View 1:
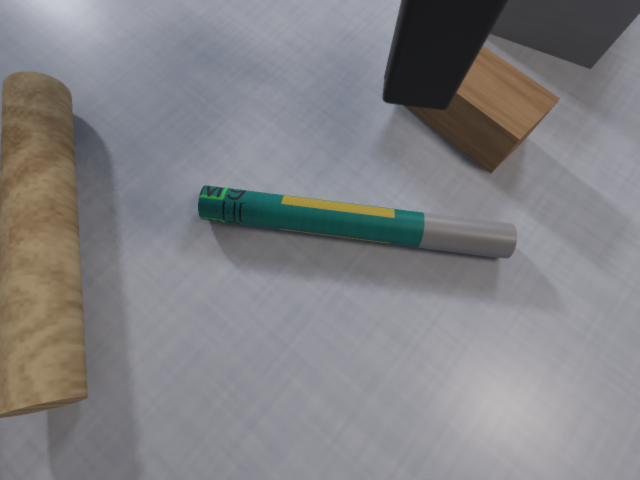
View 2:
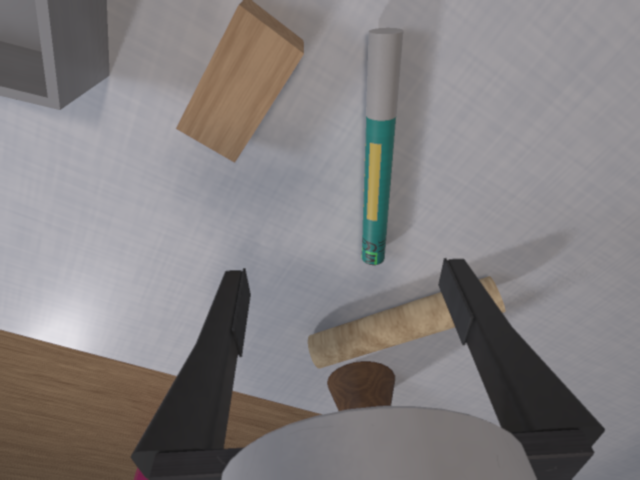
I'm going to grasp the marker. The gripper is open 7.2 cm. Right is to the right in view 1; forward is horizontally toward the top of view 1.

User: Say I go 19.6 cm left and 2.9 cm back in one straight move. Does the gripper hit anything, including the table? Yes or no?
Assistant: No
